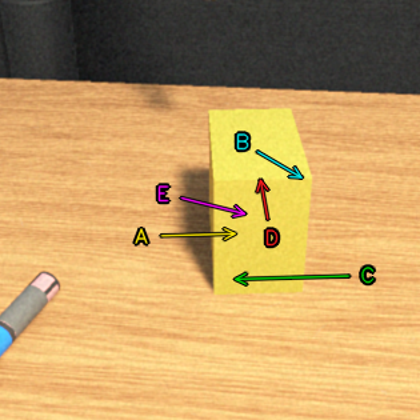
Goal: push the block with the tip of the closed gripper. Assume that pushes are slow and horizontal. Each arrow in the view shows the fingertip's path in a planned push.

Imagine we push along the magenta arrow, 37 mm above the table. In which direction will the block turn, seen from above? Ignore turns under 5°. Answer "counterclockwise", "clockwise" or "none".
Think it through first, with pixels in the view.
The push goes from [181, 198] to [244, 213].
In the view, it goes mostly right.
The center of mass is at [254, 198]. Projected to the push's height, it's at [253, 203].
The push's line passes below the center of mass.
Pushing right, below the center of mass, turns it counterclockwise.
Answer: counterclockwise
